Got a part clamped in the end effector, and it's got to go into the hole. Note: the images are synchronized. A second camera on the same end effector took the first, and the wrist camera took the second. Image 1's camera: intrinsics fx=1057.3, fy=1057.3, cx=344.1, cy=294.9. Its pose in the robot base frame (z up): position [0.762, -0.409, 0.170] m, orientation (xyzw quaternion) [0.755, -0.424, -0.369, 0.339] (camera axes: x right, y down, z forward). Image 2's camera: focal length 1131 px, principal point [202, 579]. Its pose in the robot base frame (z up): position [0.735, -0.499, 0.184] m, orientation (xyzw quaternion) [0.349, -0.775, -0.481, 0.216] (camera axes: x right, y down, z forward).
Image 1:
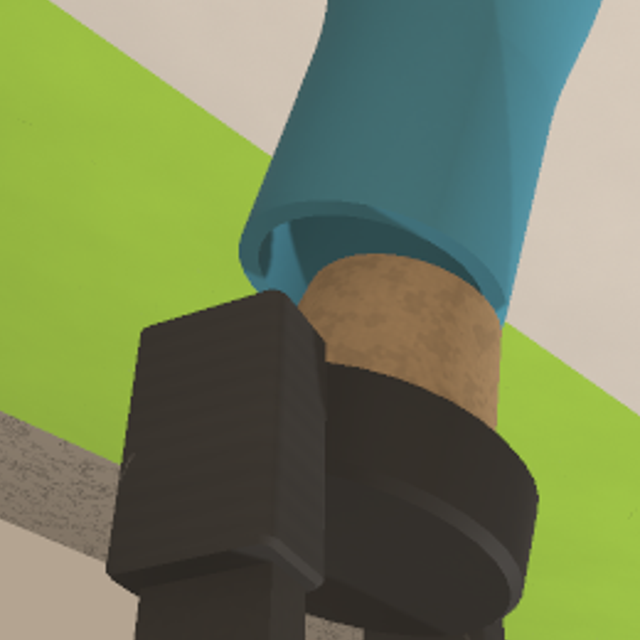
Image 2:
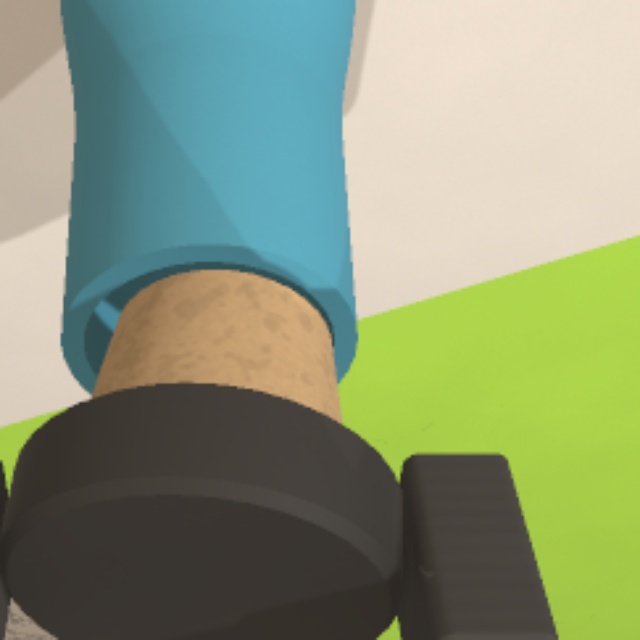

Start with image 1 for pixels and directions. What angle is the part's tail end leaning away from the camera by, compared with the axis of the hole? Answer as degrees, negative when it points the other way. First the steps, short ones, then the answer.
If it were straight, the part would be seen about 60° from end-on
It's seen about 55° from end-on
Its tail end leans 60 - 55 = 5° closer to the camera, so its leading end points farther from the camera
Answer: -5
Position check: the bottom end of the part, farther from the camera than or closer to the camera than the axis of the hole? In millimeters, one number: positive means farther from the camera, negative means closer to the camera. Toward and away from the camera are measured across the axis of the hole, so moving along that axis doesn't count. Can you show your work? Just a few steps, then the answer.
Image 1: leading end at [403, 319], hole at [369, 287]
Image 2: leading end at [223, 348], hole at [209, 349]
Let g be the gap along the axis, d the offset away from image 1's camera, and s the offset to the right in image 1
s ≈ 4.6 mm
In image 1 it looks 2.3 mm out along the axis: 0.86 g + 0.51 d - 0.01 s = 2.3
In image 2 it looks 1.4 mm across the axis (right is positive): 0.84 d + 0.54 s = 1.4
Solving: g = 3.5 mm, d = -1.3 mm
Answer: -1.3
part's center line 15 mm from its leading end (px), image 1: [369, 433]
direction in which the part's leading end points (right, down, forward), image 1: [0.27, -0.77, 0.58]
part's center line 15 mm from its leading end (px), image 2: [210, 471]
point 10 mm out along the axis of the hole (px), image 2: [209, 427]
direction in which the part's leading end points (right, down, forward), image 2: [0.09, -0.87, 0.48]
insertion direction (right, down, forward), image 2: [0.00, -0.90, 0.44]
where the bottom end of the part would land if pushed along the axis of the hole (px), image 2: [222, 321]
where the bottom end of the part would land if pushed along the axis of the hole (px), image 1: [410, 293]
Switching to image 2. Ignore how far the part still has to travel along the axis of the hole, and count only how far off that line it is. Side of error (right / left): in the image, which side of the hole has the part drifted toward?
Right
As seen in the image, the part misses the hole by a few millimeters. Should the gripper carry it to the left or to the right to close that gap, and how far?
To the left, 1.5 mm
